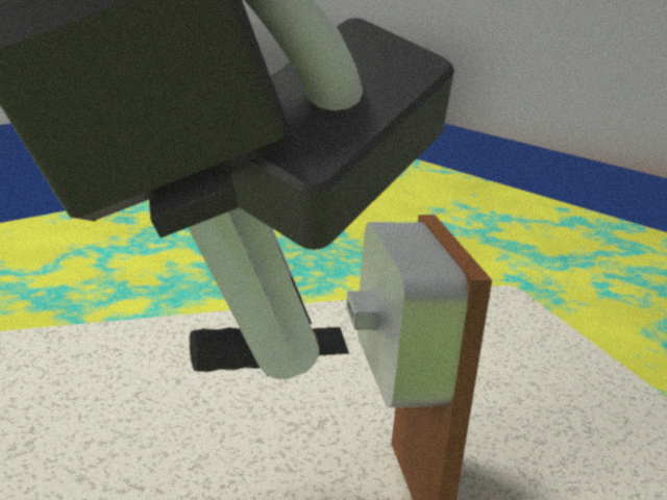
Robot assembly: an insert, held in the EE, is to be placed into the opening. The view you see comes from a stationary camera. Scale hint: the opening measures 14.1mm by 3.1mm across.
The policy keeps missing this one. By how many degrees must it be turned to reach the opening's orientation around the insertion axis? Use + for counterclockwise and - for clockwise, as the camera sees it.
25°

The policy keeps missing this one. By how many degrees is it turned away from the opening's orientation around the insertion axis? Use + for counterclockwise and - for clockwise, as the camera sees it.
-25°

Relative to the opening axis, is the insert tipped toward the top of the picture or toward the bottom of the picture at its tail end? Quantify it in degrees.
down, 2°

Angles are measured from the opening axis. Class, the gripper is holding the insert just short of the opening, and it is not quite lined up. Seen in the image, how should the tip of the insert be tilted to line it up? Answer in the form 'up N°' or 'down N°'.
down 2°

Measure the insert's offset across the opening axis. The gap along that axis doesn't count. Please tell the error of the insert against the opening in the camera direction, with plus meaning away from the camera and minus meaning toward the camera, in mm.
+7 mm

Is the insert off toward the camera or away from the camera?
away from the camera

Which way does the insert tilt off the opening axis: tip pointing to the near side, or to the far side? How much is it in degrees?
far side, 12°

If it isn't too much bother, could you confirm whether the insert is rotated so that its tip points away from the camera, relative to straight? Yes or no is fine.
Yes

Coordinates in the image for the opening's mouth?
(350, 310)

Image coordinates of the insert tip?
(344, 342)

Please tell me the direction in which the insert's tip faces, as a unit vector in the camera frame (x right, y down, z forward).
[0.92, -0.01, 0.39]

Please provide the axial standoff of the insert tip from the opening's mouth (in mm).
1 mm

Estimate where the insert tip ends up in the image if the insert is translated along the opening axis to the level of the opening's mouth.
(347, 342)
